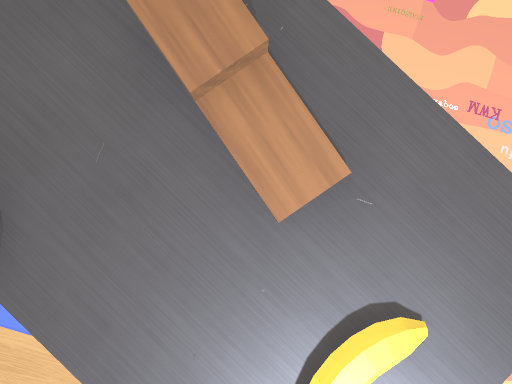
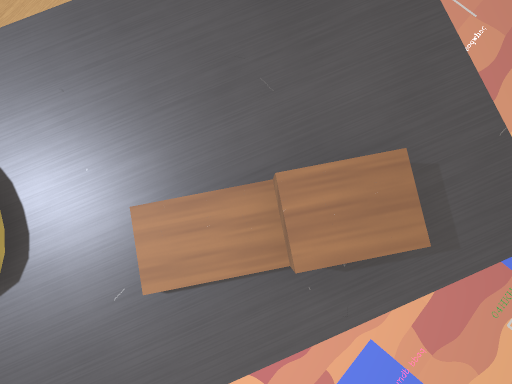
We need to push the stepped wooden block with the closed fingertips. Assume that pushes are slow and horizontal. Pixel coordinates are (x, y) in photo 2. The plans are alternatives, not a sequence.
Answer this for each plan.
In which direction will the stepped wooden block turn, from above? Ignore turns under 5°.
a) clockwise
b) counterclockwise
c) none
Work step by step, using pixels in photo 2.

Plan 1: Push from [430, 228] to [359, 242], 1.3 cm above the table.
Center of mass: [300, 218]
Looking along the push, its line passes 2.2 cm left of the center of mass.
Pushing on the left turns it clockwise.
Answer: a

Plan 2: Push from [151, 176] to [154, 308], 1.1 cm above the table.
Center of mass: [300, 218]
Looking along the push, its line passes 9.3 cm right of the center of mass.
Pushing on the right turns it counterclockwise.
Answer: b

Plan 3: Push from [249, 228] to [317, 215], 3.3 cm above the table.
Center of mass: [300, 218]
The line of the push goes through the center of mass.
That leaves almost no lever to turn it.
Answer: c
